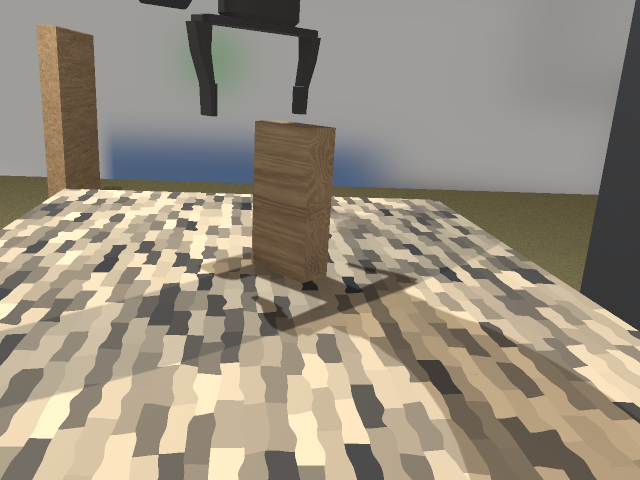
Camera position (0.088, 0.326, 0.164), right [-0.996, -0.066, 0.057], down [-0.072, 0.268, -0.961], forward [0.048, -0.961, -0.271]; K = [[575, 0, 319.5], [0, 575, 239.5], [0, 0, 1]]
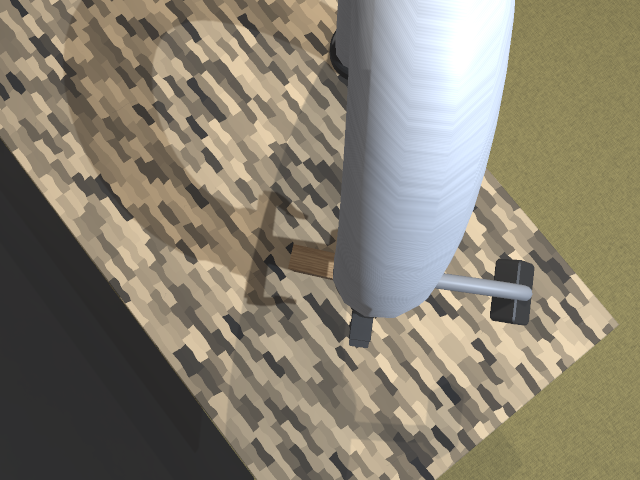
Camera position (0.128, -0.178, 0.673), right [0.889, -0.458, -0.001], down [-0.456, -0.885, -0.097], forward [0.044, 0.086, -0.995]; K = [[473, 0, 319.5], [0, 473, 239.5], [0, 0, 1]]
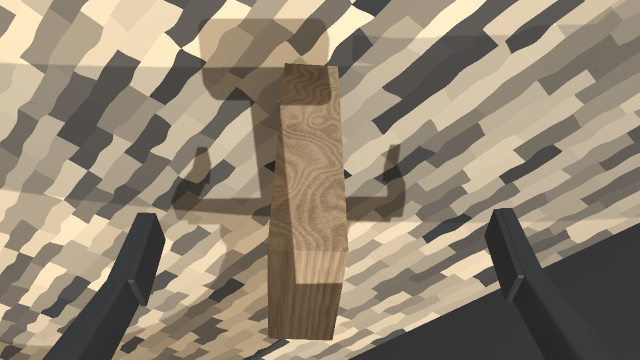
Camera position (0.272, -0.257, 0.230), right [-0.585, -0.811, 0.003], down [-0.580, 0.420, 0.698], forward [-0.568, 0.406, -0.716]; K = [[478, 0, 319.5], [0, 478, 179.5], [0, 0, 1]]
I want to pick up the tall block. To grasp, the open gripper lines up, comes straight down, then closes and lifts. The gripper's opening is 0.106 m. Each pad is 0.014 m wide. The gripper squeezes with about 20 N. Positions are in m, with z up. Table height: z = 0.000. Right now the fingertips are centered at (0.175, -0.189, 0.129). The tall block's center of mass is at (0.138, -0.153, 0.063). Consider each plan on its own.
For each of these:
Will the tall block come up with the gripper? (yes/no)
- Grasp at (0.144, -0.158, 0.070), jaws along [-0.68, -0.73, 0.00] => yes
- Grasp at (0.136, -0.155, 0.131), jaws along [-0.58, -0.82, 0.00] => no
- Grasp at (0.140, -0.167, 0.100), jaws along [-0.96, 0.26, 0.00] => no
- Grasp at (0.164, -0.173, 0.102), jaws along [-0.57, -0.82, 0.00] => yes
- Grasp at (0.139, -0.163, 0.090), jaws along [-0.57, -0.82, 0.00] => yes
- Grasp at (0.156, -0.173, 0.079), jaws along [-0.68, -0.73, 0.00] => yes
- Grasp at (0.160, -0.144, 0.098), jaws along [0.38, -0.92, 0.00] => no
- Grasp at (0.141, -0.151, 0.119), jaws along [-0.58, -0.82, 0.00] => yes
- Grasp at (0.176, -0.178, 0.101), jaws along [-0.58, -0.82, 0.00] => no
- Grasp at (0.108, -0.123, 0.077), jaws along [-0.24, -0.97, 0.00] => no
